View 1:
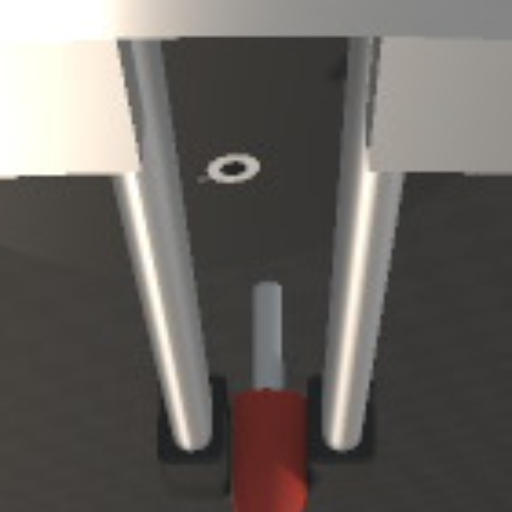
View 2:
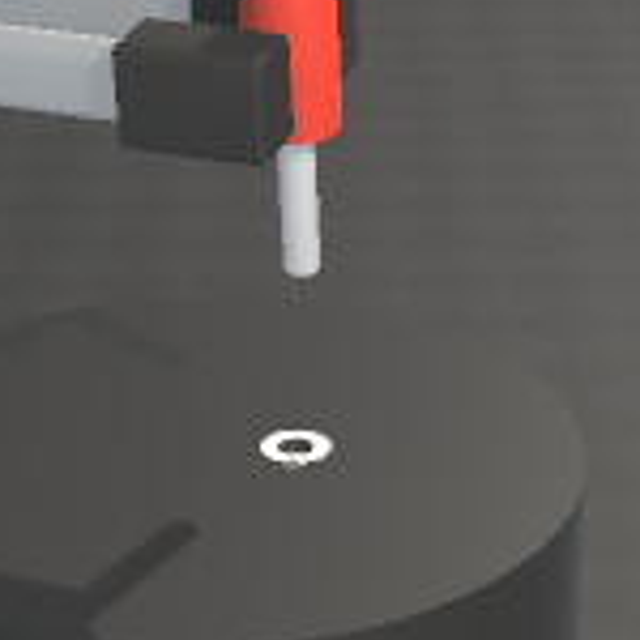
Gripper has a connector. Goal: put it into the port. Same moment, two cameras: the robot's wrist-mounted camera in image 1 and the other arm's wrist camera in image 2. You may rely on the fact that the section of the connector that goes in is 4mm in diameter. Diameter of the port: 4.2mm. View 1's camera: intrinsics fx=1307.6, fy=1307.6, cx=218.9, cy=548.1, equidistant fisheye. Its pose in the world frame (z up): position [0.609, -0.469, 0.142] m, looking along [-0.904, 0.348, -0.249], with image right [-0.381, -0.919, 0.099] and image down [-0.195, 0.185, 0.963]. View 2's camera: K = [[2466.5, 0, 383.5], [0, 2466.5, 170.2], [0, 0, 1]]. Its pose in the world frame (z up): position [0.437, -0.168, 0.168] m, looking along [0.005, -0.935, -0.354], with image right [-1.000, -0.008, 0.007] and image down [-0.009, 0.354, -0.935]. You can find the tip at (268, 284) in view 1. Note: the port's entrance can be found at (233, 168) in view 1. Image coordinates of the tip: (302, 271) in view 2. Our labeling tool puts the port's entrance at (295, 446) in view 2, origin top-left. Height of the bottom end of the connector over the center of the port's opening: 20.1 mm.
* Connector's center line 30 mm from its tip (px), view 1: (267, 484)
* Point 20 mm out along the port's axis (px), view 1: (248, 286)
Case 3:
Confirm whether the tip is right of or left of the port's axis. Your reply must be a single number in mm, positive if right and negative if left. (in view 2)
0.9
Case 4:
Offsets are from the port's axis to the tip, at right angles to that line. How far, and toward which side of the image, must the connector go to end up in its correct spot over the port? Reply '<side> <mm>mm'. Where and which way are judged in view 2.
left 0.9mm
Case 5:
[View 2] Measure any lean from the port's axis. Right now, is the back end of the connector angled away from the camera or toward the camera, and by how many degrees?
Toward the camera, 6.0 degrees
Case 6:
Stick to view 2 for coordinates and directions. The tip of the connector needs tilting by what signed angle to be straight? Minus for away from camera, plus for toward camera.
+6.0°
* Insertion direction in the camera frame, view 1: [-0.10, -0.96, 0.25]
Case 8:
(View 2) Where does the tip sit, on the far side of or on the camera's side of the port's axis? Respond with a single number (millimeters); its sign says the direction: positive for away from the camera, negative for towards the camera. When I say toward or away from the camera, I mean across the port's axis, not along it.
2.8
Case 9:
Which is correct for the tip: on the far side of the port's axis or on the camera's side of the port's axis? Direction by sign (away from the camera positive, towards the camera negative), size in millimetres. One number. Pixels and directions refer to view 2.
2.8
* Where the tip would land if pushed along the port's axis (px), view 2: (303, 435)
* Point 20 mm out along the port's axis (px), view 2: (294, 282)
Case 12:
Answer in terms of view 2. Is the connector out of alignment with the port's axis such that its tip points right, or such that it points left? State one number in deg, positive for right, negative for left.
2.6
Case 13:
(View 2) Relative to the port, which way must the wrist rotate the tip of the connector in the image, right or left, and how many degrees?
Left, 2.6 degrees
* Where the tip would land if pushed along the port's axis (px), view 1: (252, 165)
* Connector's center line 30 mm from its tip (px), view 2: (288, 21)
